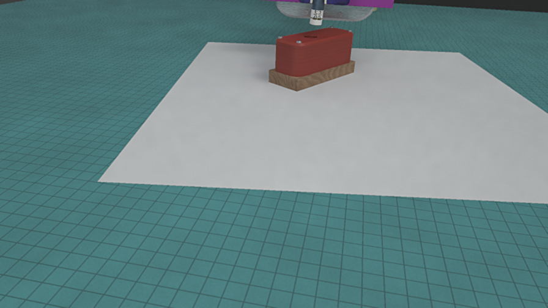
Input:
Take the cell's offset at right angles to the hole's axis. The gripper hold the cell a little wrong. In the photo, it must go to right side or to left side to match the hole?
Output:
Left side
